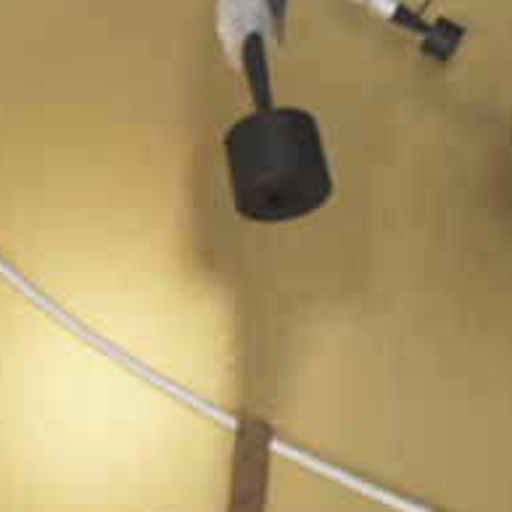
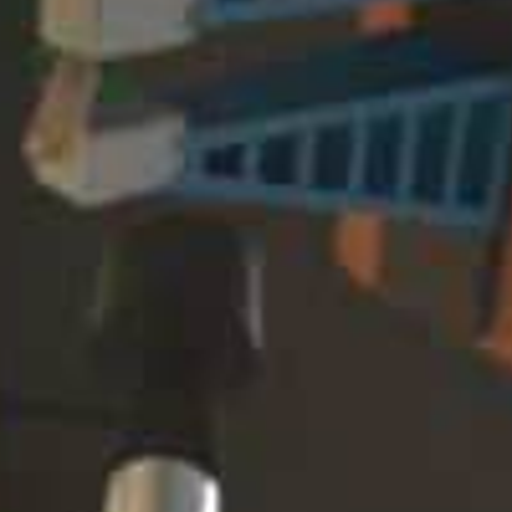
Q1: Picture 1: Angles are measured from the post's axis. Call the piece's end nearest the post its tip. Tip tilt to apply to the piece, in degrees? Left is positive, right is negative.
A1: +15°

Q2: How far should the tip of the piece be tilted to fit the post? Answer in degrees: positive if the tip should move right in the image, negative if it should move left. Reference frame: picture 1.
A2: -15°

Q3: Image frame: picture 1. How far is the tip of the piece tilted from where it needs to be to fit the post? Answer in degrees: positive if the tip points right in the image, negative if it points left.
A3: +15°

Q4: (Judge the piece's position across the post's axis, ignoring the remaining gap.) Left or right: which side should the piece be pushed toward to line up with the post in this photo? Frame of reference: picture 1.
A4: left

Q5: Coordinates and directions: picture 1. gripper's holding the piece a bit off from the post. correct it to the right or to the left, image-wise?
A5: to the left

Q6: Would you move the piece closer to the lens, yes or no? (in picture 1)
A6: No

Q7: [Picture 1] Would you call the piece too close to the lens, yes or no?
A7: Yes
